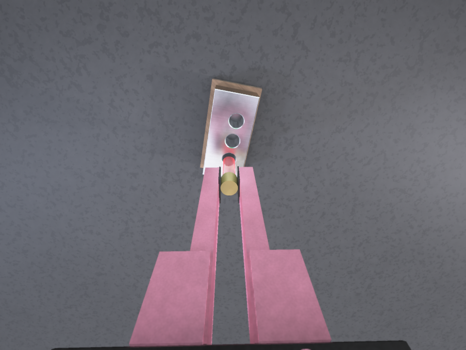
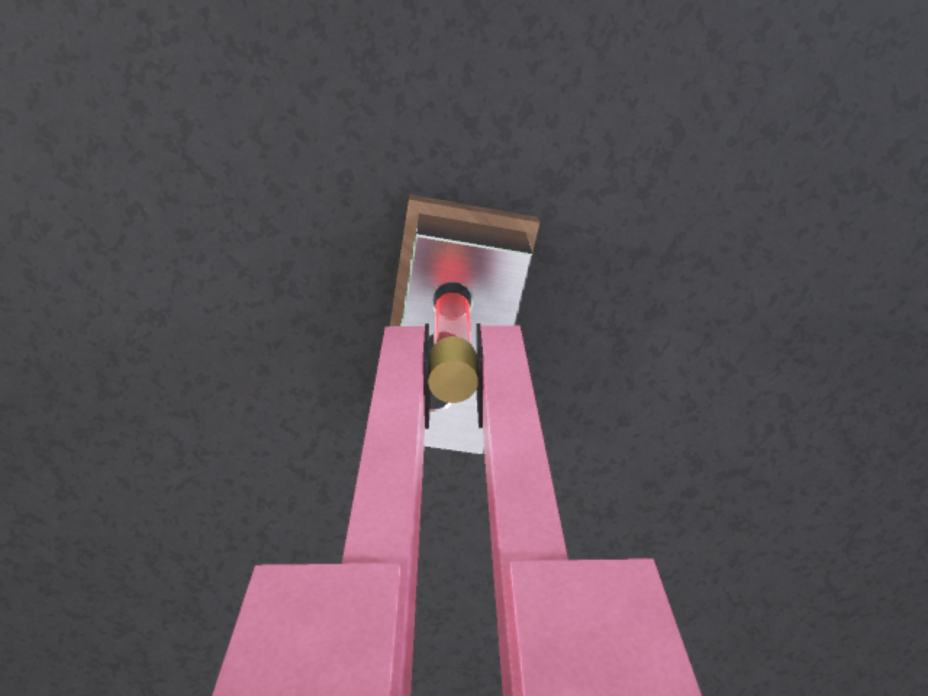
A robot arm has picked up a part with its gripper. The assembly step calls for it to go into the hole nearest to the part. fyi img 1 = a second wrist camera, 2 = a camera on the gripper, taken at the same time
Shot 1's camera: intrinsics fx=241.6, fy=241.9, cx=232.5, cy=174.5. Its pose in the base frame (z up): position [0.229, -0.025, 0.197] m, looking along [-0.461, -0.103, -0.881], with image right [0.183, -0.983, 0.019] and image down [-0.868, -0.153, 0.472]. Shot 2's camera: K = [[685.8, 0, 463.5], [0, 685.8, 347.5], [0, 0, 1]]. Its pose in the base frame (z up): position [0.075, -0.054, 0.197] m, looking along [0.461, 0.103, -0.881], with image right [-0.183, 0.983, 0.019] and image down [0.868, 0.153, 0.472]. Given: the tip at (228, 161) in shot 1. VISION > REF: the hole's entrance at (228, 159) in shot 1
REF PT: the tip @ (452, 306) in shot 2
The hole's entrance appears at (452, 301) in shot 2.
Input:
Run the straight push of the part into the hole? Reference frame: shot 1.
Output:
Yes. It's lined up and straight, so slide it straight in.
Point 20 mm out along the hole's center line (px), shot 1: (229, 171)
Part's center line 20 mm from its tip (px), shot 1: (229, 173)
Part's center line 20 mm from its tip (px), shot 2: (452, 340)
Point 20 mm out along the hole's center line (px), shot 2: (452, 334)
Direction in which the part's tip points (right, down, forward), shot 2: [-0.02, -0.47, 0.88]
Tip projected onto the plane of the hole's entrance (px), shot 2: (452, 301)
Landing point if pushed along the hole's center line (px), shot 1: (228, 159)
